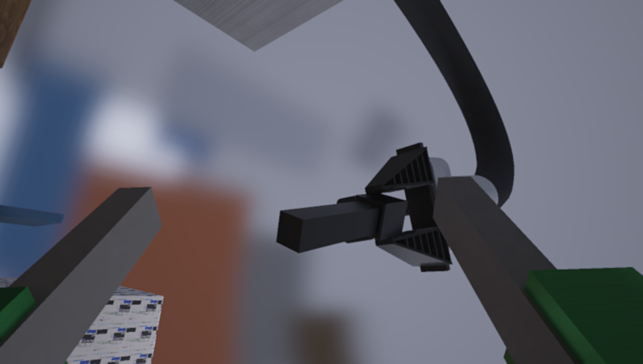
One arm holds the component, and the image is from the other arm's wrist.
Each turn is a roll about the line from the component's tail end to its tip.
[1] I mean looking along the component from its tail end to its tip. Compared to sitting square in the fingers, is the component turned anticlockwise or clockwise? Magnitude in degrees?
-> 24.1° anticlockwise
